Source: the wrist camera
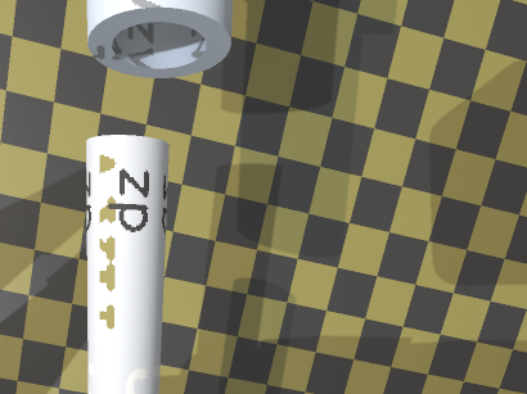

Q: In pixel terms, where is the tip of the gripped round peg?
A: (127, 143)

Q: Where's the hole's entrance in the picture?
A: (159, 47)

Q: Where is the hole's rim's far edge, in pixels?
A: (157, 68)

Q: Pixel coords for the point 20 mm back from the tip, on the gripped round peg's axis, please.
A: (125, 289)

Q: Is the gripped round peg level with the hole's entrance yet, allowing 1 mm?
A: No

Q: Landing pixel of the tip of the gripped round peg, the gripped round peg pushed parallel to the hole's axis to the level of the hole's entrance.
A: (127, 49)

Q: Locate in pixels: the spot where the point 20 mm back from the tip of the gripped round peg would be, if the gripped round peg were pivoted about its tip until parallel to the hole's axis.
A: (128, 289)

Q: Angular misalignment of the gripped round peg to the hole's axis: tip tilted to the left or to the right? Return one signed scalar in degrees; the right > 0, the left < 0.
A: 1

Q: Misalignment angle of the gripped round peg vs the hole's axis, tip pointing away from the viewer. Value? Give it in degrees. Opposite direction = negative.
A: -6

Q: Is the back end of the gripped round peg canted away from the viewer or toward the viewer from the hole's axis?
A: Away

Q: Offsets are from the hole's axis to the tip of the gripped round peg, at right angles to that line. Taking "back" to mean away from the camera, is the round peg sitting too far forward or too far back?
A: too far back

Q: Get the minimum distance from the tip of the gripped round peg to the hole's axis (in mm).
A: 4.4
